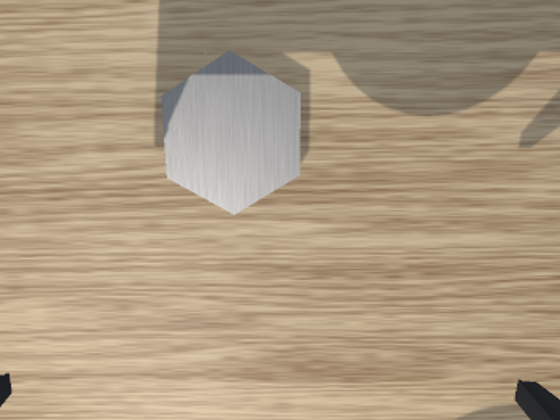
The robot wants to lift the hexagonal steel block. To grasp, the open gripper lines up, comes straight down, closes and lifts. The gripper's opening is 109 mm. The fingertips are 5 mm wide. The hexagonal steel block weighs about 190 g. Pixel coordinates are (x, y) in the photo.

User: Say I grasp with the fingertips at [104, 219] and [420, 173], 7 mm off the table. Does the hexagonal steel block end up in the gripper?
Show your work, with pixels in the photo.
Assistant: Way in: clear.
The fingers overlap it by 8 mm from their tips.
They only catch its edge, so the first finger pushes it aside.
Answer: No
